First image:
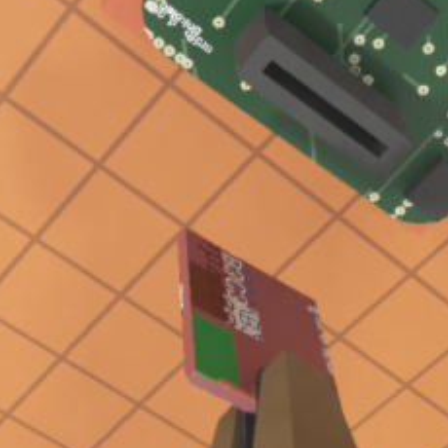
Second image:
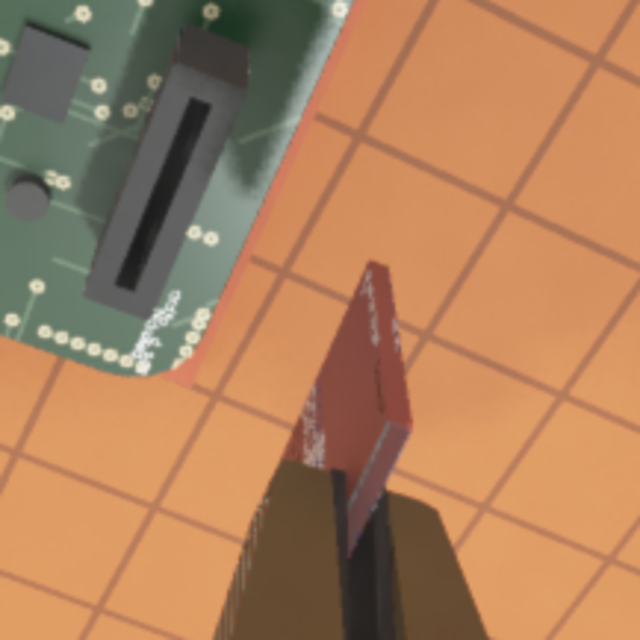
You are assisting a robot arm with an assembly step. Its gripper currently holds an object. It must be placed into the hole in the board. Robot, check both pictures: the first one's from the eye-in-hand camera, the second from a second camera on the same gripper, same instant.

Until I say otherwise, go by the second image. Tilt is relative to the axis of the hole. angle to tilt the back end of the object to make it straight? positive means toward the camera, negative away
-3.1°
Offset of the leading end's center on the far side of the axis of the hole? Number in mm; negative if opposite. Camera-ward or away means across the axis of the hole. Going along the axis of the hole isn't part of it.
7
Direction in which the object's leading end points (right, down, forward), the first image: [-0.08, -0.60, 0.80]
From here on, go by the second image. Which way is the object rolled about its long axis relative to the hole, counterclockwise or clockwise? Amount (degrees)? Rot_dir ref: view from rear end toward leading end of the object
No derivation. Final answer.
Counterclockwise, 1.9°
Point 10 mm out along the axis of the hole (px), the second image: (153, 237)
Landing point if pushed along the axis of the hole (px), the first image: (243, 199)
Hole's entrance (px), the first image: (326, 110)
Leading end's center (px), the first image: (248, 269)
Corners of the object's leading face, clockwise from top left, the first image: (185, 226), (315, 299), (307, 309), (177, 237)
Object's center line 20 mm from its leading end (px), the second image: (338, 468)
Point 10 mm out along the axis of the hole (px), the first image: (334, 138)
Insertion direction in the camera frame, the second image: [0.01, -0.52, 0.86]
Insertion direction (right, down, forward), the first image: [-0.03, -0.58, 0.81]
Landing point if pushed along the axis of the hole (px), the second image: (329, 269)
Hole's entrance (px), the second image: (161, 198)
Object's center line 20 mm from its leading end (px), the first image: (261, 354)
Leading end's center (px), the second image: (332, 364)
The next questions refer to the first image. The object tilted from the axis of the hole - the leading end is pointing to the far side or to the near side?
Near side
